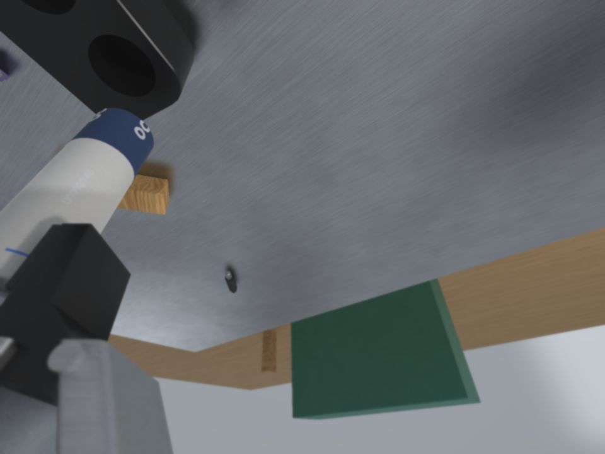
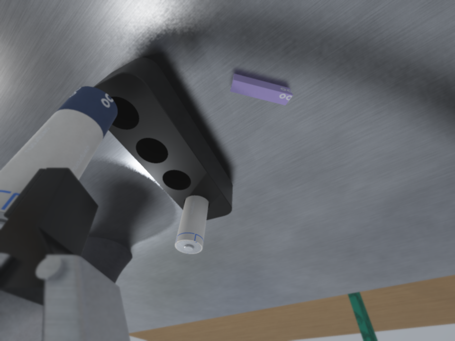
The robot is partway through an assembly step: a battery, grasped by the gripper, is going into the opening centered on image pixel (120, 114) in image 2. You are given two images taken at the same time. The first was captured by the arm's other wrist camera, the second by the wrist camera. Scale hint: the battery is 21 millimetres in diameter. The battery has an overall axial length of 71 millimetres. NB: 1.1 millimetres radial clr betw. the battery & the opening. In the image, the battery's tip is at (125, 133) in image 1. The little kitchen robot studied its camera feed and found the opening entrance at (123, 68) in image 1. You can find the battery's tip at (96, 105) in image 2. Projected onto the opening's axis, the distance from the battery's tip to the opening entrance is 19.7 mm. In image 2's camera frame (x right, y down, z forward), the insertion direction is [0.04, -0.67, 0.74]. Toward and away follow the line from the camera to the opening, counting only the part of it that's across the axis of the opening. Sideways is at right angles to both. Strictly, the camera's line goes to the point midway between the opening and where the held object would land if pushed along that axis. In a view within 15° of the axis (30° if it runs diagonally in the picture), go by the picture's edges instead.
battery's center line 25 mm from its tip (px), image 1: (94, 173)
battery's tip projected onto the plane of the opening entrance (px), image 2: (112, 90)

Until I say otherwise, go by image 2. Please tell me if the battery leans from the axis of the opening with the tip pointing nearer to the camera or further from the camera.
nearer

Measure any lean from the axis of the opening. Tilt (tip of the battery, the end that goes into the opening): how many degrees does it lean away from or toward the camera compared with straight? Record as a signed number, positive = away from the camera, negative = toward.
-2°

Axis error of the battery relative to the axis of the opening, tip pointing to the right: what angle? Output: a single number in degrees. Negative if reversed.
-6

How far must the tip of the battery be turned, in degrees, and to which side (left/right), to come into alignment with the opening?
6 degrees, right
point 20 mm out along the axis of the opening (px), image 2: (106, 130)
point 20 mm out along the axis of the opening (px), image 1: (104, 95)
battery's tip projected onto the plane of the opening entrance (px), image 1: (140, 105)

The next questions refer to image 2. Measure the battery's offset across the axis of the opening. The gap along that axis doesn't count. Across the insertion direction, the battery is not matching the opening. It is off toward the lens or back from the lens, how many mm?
Toward the lens, 10 mm.

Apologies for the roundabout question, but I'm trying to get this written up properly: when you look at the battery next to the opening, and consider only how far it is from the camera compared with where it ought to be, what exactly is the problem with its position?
It's too close to the camera

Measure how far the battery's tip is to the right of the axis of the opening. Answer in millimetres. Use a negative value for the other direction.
-12

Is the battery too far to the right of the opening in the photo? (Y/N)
N
